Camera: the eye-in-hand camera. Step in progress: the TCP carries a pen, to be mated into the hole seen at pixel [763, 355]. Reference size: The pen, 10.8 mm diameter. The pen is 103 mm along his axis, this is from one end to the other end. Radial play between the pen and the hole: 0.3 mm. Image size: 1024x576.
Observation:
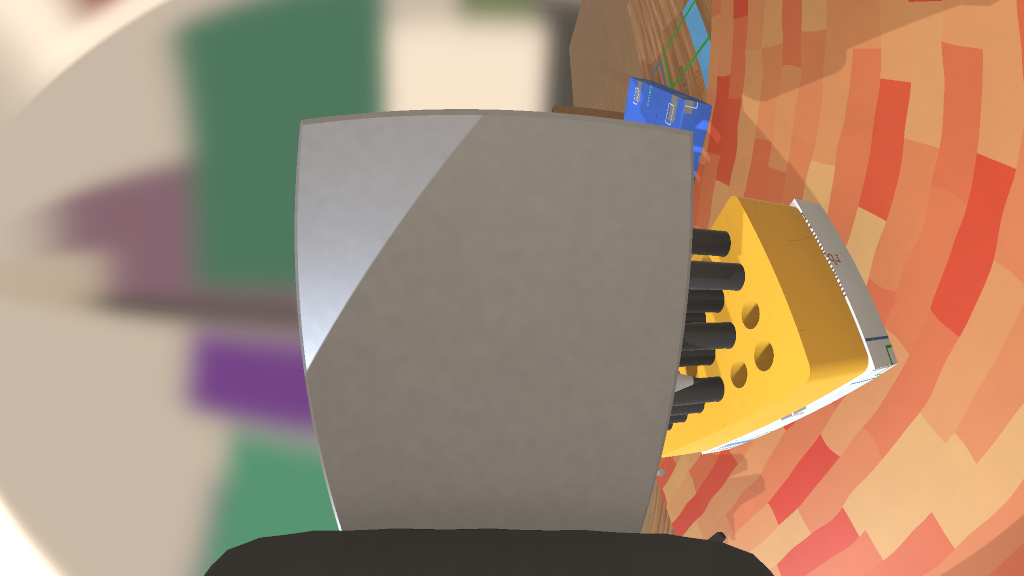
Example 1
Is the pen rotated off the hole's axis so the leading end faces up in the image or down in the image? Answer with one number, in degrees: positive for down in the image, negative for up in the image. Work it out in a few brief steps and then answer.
Leading end at [699, 379]
10 mm back along its center line: [677, 381]
If it were straight, that would be at [677, 381]
The difference has a component of 0.4 px down in the image
At about 2.75 px/mm, that's 0.4 / 2.75 = 0.1 mm
Its back end leans asin(0.1 / 10) = 1° that way, so its leading end points up in the image
So: -1

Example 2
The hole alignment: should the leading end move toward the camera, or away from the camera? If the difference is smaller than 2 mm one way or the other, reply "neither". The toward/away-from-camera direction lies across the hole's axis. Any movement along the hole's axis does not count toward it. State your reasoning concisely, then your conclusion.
Leading end at [699, 379], hole at [763, 355]
Gap along the axis ≈ 19.4 mm
Pushed straight in, it lands at [739, 376]
Its miss has a component of 24.7 px away from the camera
Scale that way ≈ 1.61 px/mm
Offset = 24.7 / 1.61 = 15.3 mm
So: Toward

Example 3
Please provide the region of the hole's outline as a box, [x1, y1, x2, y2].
[754, 339, 773, 371]

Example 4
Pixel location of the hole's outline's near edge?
[773, 353]

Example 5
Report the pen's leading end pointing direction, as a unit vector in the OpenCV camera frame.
[1.00, 0.01, 0.06]

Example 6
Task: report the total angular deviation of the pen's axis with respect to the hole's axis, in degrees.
1 deg
